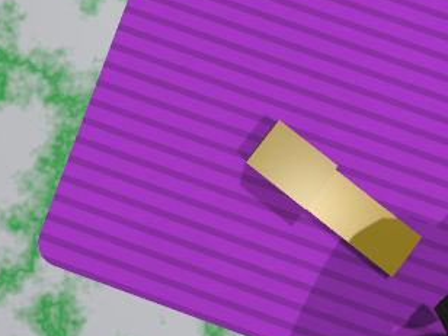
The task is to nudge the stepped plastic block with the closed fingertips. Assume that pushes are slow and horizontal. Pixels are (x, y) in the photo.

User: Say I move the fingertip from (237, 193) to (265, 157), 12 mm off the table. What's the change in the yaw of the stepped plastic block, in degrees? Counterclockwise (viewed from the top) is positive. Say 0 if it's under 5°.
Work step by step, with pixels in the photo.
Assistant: In the photo, it goes mostly up.
The center of mass is at (311, 181).
The push's line passes left of the center of mass.
Pushing up, left of the center of mass, turns it clockwise.
Answer: -17
